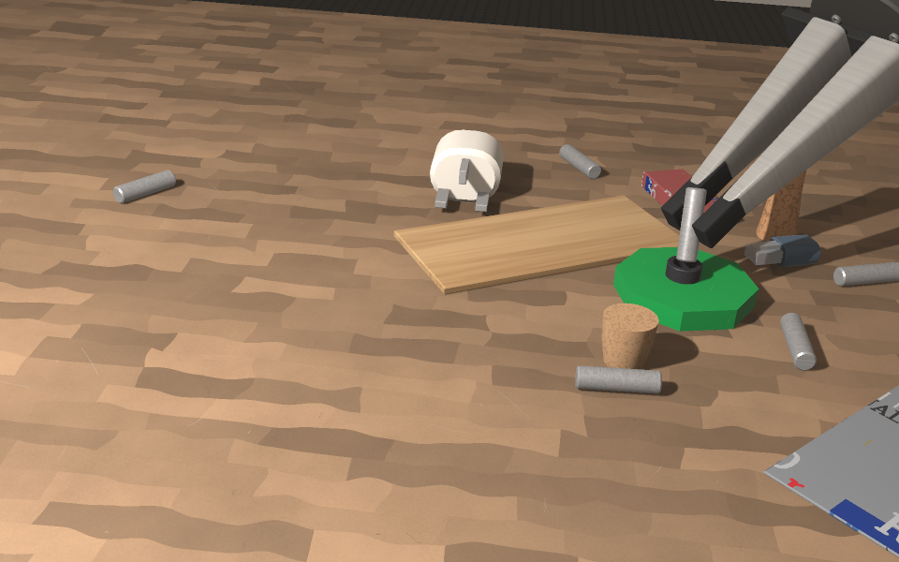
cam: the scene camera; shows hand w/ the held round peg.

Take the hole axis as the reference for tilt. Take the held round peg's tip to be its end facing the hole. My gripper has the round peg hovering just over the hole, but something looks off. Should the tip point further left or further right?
Further left.
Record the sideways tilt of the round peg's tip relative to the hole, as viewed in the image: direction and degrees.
Right, 2°
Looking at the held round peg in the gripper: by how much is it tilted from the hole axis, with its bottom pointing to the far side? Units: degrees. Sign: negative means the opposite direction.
-21
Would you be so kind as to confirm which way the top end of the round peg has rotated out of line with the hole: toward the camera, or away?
Away
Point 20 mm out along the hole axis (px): [691, 225]
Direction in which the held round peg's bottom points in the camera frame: [-0.11, 0.98, 0.14]
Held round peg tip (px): [686, 260]
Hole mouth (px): [685, 262]
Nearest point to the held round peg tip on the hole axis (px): [685, 259]
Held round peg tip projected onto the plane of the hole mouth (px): [685, 263]
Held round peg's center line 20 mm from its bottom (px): [692, 219]
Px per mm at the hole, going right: 2.1
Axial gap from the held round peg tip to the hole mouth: 1.6 mm
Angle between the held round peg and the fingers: 42°
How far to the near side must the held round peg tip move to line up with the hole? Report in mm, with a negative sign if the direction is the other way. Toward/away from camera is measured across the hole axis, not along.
-0.8
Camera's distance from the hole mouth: 51.5 cm
